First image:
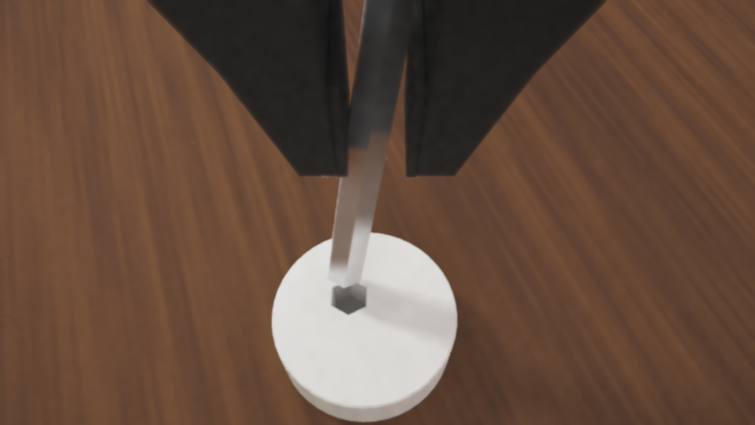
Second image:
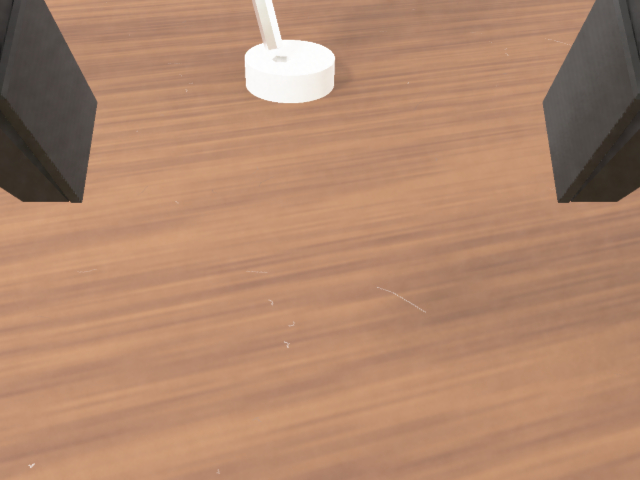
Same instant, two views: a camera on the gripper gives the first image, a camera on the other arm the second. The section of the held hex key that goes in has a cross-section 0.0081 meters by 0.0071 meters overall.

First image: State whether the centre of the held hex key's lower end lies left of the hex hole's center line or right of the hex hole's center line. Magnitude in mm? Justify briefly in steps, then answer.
Tip at (344, 274), hex hole at (349, 296)
Gap along the axis ≈ 5.0 mm
Pushed straight in, it lands at (345, 284)
Its miss has a component of 2.8 px left
Scale that way ≈ 4.53 px/mm
Offset = 2.8 / 4.53 = 0.6 mm
So: left, 0.6 mm
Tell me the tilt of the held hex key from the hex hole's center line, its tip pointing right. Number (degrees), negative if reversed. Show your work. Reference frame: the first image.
Tip at (344, 274)
50 mm back along its center line: (378, 67)
If it were straight, that would be at (326, 120)
The difference has a component of 60.4 px right
At about 6.75 px/mm, that's 60.4 / 6.75 = 8.9 mm
Its top leans asin(8.9 / 50) = 10° that way, so its tip points left
So: -10
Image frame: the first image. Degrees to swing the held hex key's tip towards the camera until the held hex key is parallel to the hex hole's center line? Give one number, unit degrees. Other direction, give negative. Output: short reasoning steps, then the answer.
If it were straight, the held hex key would be seen about 26° from end-on
It's seen about 40° from end-on
Its top leans 40 - 26 = 14° away from the camera, so its tip points towards the camera
So: -14
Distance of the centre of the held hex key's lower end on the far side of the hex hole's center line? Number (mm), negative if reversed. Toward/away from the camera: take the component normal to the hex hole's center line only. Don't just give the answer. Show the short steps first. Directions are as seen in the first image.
The first image: tip at (344, 274), hex hole at (349, 296)
The second image: tip at (274, 48), hex hole at (281, 59)
Let g be the gap along the axis, d the offset away from the first image's camera, and s the offset to the right in the first image
s ≈ -0.6 mm
In the first image it looks 4.7 mm out along the axis: 0.4 g + 0.92 d + 0.01 s = 4.7
In the second image it looks 4.4 mm out along the axis: 0.93 g - 0.01 d + 0.38 s = 4.4
Solving: g = 5.0 mm, d = 2.9 mm
So: 2.9
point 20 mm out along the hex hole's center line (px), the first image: (344, 254)
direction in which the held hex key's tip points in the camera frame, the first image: [-0.15, 0.73, 0.67]
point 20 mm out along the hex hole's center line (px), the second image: (280, 13)
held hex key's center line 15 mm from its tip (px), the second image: (265, 13)
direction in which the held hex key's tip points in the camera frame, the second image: [0.23, 0.86, 0.45]
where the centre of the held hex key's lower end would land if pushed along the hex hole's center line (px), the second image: (274, 59)
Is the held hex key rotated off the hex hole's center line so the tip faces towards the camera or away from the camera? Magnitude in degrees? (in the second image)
towards, 10 degrees
